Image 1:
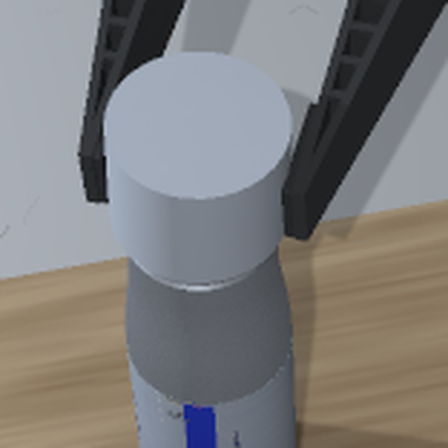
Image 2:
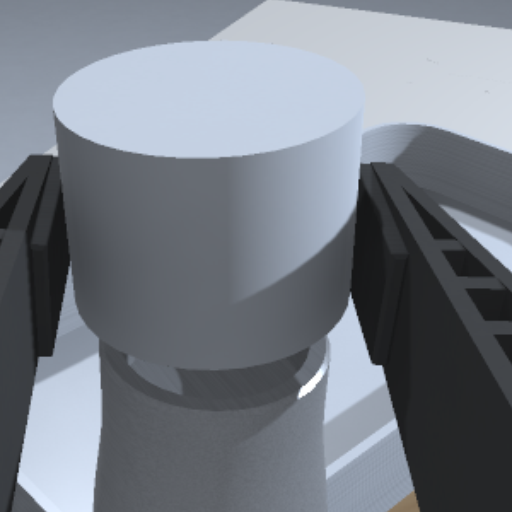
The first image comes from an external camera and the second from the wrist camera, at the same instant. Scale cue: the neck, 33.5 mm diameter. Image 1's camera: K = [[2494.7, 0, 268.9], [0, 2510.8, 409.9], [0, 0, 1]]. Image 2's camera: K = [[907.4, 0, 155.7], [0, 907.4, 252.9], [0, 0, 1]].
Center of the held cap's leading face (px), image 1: (199, 210)
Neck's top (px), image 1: (200, 226)
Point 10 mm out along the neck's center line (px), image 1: (198, 198)
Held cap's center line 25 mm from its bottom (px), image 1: (198, 136)
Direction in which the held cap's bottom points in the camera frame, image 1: [-0.01, 0.54, 0.84]
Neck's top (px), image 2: (214, 337)
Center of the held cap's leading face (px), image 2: (210, 285)
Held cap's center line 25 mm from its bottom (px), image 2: (207, 122)
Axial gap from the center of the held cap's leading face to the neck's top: 7.9 mm
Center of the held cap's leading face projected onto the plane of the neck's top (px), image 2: (209, 330)
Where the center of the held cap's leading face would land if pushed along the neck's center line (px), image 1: (201, 232)

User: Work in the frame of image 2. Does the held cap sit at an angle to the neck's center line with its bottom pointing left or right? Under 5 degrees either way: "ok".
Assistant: ok

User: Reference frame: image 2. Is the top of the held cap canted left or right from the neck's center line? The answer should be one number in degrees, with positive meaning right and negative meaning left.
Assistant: -2

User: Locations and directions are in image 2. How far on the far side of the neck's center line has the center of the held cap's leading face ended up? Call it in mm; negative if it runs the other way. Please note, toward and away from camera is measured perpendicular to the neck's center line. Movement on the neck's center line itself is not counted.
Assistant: 1.6

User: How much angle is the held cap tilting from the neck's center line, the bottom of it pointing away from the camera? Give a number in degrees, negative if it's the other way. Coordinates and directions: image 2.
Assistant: 0
